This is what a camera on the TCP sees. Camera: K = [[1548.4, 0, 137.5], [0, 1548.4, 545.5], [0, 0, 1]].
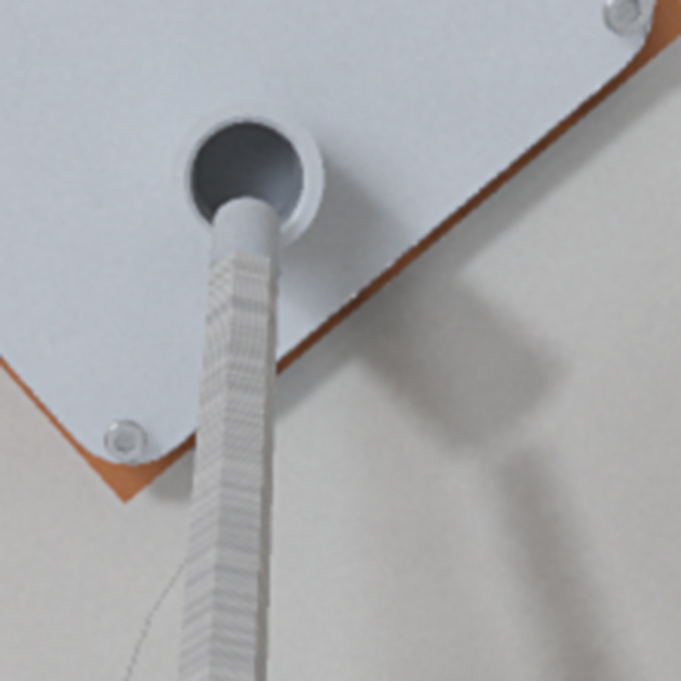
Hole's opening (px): [246, 180]
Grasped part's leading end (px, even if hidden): [247, 221]
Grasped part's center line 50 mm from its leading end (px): [229, 544]
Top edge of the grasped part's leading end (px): [247, 200]
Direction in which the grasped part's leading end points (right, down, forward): [0.08, -0.73, 0.68]
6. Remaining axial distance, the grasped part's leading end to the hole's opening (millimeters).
Can't tell exactly from nearly end-on: roughly 1 to 20 mm. A side view would settle it.
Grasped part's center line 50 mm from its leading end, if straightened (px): [254, 259]
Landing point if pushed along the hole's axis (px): [247, 219]
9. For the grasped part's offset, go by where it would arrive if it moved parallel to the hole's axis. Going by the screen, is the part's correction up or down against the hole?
The correction is up on the screen.
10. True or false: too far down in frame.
True
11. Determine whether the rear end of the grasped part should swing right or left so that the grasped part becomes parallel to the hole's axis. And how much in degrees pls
Right, 2°
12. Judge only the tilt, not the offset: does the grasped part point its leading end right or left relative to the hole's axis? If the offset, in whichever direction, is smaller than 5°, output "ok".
ok
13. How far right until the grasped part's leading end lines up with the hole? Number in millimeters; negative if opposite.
-0.1
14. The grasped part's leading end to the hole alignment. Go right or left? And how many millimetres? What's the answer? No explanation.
Left, 0.1 mm
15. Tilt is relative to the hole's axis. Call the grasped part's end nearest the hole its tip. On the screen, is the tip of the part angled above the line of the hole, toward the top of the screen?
Yes
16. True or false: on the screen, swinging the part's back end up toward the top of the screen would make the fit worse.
False
